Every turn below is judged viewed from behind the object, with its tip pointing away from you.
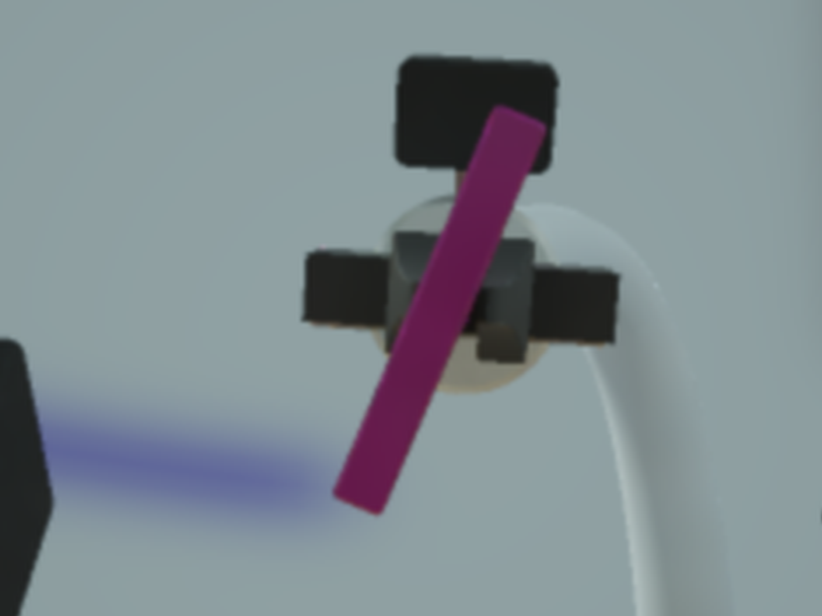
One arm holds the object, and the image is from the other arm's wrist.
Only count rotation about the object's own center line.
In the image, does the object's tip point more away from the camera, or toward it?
toward

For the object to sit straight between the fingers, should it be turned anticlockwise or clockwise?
clockwise

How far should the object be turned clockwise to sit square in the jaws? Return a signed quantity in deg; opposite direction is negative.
19
